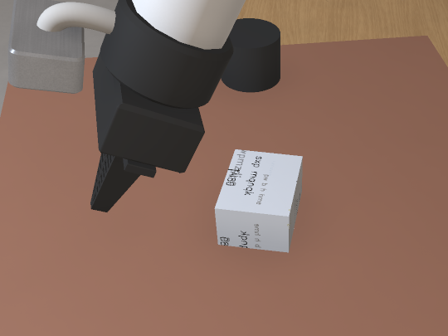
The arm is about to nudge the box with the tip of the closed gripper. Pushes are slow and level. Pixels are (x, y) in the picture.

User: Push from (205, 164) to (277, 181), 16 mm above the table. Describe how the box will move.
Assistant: It slides, and turns clockwise by about 55° (seen from above).
